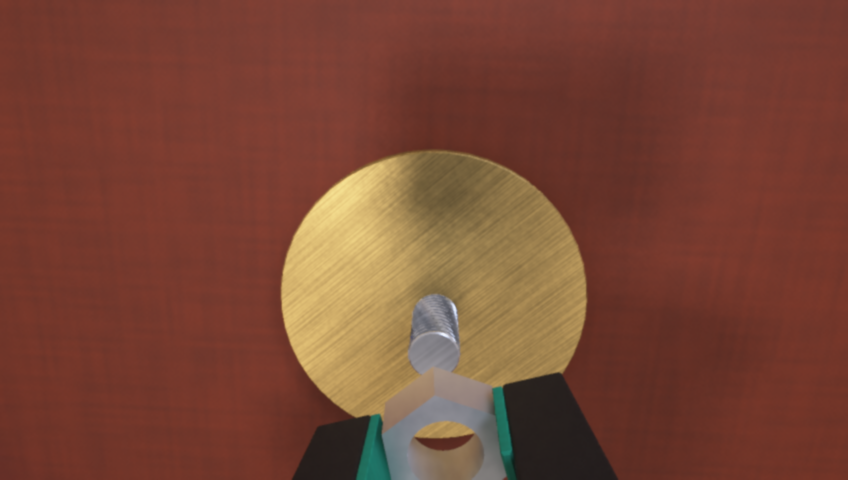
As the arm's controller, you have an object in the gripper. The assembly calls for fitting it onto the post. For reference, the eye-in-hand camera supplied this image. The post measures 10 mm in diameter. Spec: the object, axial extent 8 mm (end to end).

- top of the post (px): [434, 356]
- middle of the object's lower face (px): [443, 420]
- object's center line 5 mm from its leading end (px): [444, 440]
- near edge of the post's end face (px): [434, 332]
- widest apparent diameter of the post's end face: 51 px
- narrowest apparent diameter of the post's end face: 46 px
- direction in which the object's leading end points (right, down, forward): [0.00, -0.26, 0.97]
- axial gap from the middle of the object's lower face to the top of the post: 22 mm
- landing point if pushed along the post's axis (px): [443, 354]
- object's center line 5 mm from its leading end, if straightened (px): [443, 440]

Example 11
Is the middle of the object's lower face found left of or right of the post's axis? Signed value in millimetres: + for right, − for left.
2

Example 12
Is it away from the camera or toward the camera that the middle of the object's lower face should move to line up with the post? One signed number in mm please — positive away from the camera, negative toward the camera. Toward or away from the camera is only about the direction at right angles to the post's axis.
0

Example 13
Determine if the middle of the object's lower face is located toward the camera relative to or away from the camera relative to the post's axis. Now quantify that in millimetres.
0 mm
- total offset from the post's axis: 2 mm
